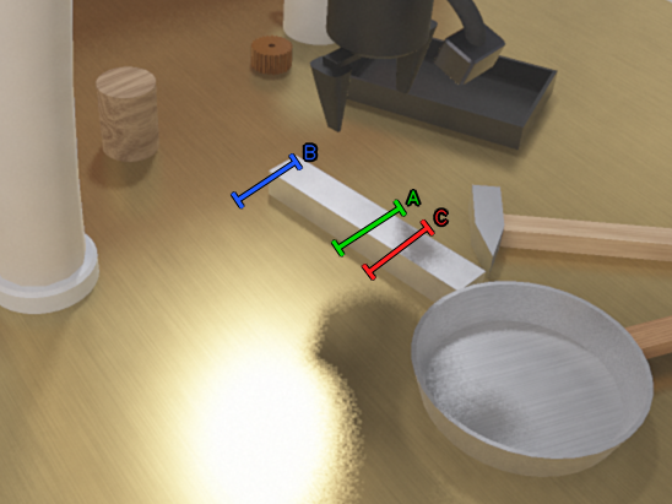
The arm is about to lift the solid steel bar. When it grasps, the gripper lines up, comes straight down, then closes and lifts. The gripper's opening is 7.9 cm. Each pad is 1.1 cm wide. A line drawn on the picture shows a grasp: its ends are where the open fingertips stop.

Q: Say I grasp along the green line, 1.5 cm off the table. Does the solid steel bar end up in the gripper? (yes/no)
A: yes
